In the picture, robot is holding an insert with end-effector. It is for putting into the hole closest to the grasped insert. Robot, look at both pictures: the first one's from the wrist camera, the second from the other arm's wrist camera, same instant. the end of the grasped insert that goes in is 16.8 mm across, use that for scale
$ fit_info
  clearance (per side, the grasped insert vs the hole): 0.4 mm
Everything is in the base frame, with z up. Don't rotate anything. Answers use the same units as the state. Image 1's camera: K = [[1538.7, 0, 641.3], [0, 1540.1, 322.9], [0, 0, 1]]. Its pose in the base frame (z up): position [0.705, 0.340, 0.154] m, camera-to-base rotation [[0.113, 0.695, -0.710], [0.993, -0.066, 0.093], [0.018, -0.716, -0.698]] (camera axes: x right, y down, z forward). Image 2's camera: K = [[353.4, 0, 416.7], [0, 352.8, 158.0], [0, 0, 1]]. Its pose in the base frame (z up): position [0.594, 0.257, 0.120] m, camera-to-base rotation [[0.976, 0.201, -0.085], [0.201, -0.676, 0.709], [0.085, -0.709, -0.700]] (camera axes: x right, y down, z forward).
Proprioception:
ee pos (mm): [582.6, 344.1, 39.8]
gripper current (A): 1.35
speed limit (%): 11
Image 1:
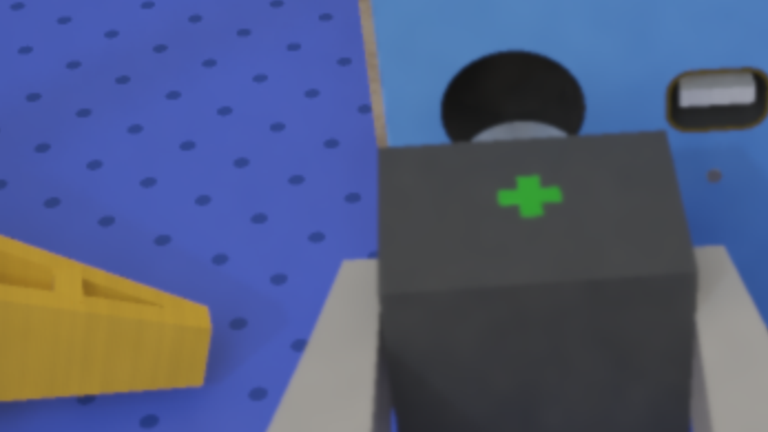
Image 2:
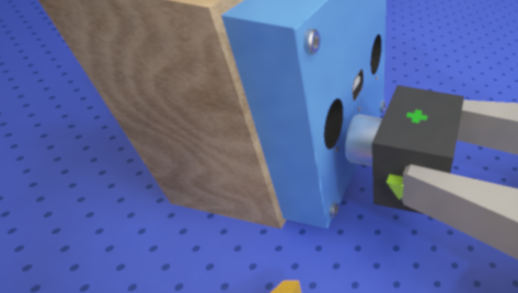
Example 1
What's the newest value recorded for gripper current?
1.35 A
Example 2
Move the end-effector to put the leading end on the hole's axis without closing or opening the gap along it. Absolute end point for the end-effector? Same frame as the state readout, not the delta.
[582.6, 343.7, 44.7]
